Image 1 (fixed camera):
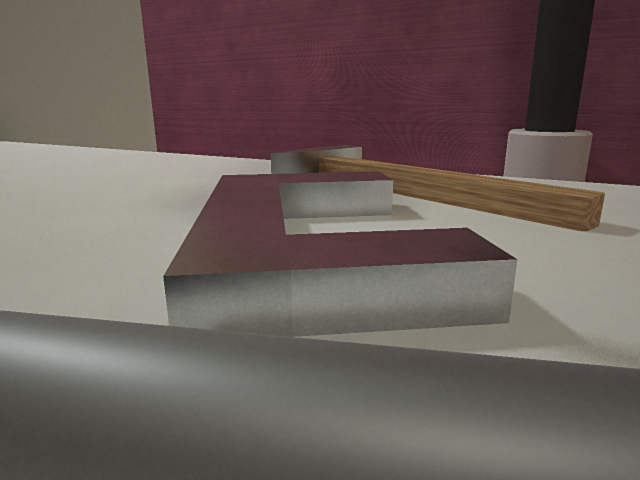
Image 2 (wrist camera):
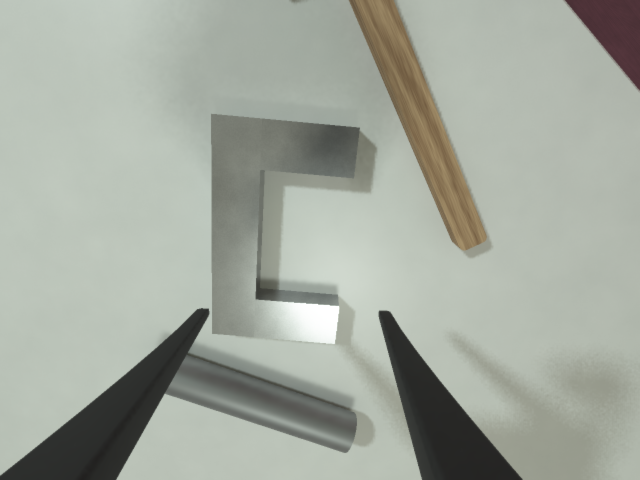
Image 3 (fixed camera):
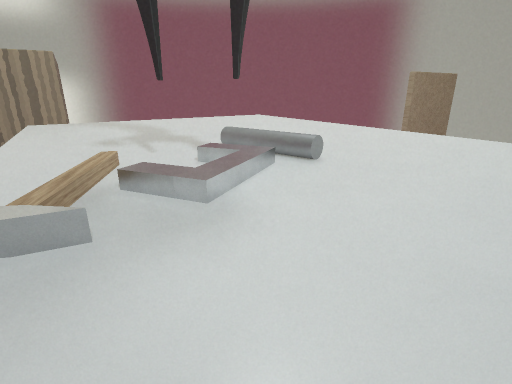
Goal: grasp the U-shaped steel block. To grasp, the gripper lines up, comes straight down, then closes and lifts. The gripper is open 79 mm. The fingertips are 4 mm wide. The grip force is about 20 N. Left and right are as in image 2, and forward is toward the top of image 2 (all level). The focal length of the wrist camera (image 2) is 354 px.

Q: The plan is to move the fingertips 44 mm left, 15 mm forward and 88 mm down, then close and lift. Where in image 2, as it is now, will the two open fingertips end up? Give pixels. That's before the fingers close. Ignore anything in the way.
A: (183, 229) and (297, 230)

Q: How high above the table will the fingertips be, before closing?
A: 3 mm

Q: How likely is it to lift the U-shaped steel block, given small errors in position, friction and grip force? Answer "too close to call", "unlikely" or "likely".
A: likely

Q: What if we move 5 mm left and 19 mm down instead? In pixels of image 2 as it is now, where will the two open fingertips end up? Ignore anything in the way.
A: (211, 293) and (364, 295)

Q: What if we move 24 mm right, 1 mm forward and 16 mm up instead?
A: (255, 328) and (442, 330)

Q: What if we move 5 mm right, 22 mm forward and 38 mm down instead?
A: (235, 242) and (379, 243)

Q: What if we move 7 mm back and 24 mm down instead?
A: (224, 300) and (371, 302)
